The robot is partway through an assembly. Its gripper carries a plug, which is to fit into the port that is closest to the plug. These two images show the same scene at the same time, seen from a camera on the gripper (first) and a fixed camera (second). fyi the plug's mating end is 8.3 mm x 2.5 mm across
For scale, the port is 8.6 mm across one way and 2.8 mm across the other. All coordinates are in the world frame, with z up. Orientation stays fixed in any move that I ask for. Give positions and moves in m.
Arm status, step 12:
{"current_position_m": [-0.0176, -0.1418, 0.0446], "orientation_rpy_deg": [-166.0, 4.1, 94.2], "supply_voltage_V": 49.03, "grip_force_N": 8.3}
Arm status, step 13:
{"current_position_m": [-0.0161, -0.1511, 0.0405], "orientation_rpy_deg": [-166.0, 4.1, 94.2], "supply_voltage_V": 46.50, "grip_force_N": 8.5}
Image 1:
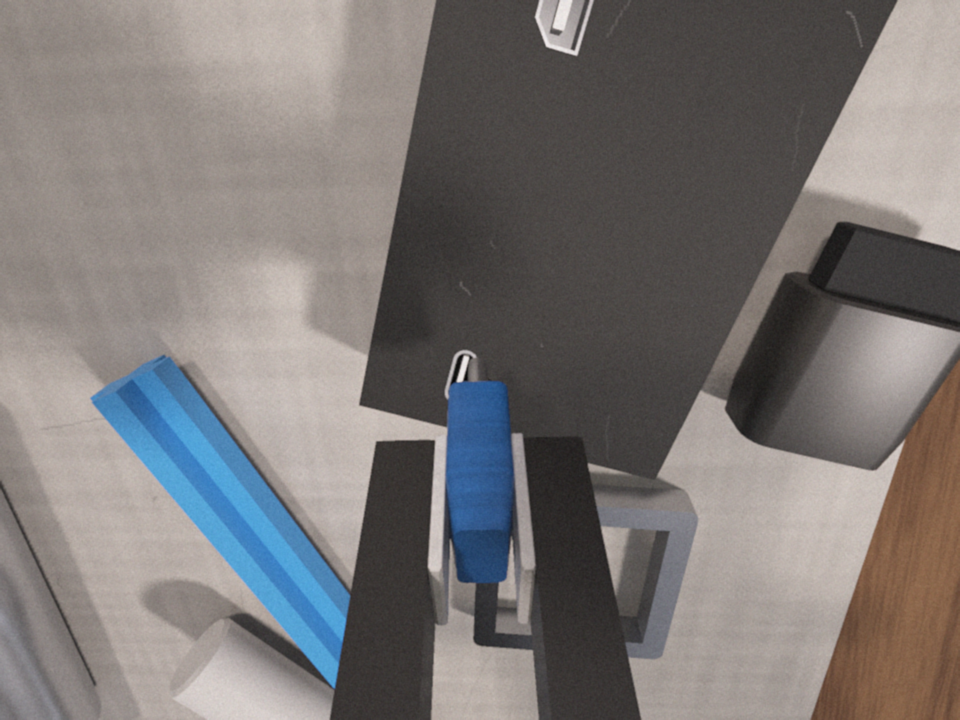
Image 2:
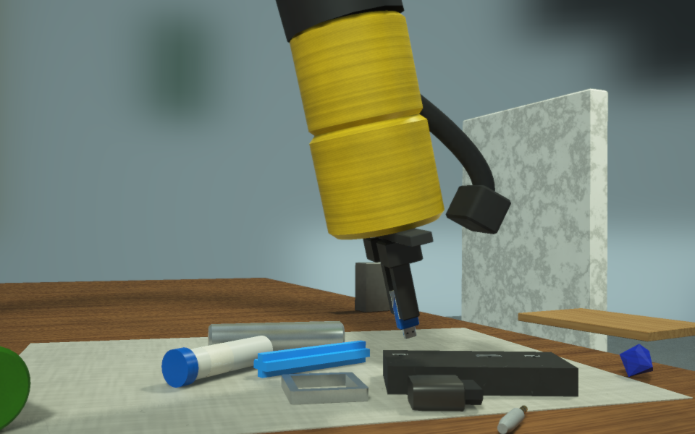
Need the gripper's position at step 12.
[-0.0176, -0.1418, 0.0446]

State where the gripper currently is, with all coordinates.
[-0.0161, -0.1511, 0.0405]

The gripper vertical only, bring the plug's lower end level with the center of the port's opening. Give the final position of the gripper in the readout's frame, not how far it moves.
[-0.0161, -0.1511, 0.0295]
